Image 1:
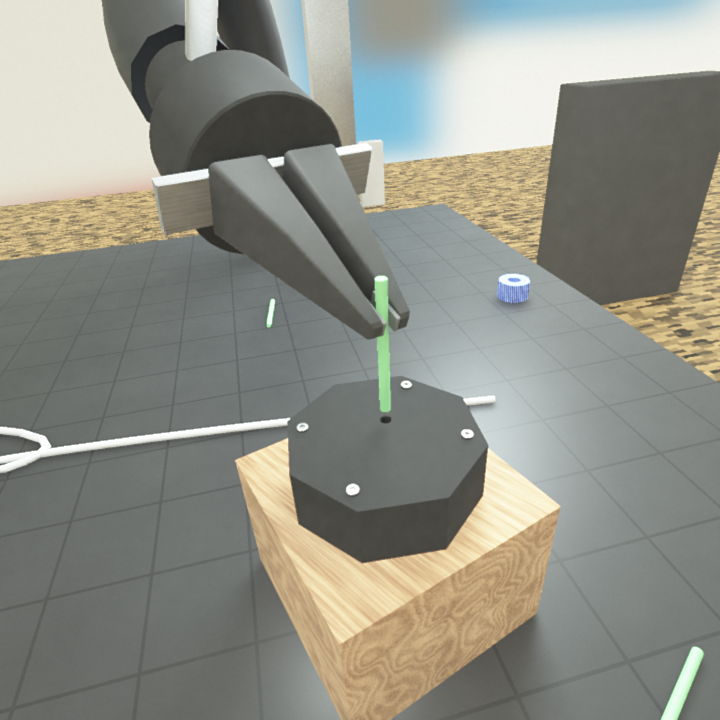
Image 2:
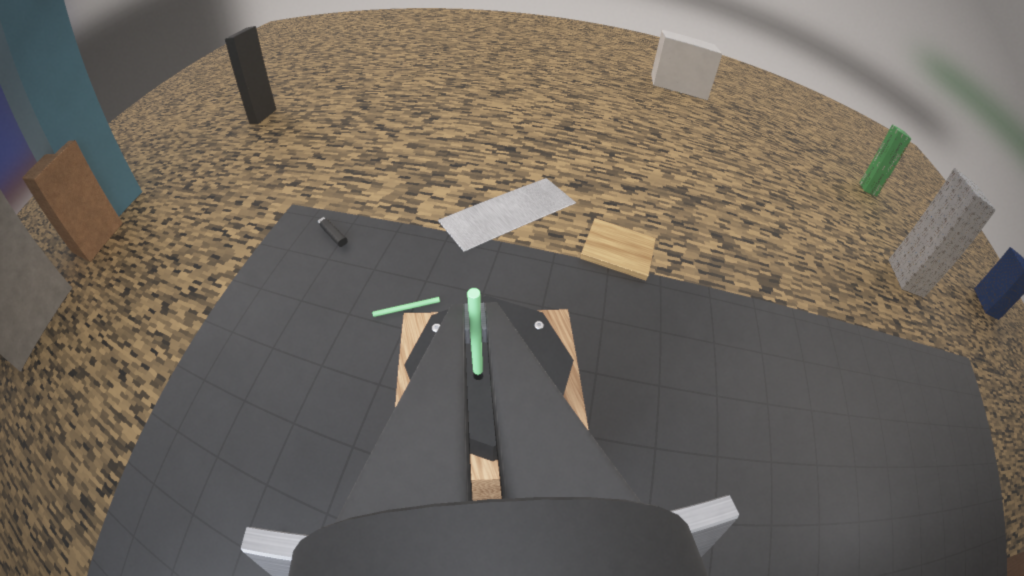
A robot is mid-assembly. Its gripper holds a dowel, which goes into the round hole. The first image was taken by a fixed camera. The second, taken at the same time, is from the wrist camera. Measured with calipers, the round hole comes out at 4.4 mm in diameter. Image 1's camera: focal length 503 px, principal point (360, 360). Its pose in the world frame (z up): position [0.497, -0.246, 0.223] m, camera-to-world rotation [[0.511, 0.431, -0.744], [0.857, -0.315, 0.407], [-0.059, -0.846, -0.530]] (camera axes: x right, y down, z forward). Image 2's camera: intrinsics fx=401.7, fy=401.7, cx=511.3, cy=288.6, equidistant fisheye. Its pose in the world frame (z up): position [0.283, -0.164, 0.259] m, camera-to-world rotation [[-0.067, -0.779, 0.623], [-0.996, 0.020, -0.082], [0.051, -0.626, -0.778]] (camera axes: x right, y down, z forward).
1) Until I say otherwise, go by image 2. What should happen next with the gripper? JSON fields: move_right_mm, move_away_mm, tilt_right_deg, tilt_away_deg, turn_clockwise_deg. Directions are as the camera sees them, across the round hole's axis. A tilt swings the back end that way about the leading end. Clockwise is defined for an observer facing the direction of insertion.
{"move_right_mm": 0.0, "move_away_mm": 0.0, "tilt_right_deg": 0, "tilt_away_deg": 0, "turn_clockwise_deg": 0}
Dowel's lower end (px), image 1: (385, 409)
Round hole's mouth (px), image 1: (385, 419)
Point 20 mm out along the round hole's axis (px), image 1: (384, 377)
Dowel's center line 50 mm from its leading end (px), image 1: (381, 292)
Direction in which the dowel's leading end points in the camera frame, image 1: [0.05, 0.85, 0.53]
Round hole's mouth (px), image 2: (478, 375)
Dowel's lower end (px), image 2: (478, 370)
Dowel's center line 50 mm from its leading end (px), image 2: (474, 301)
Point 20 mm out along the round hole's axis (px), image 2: (477, 353)
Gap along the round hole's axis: 5.0 mm
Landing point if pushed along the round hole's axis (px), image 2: (478, 375)
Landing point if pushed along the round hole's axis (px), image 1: (385, 419)
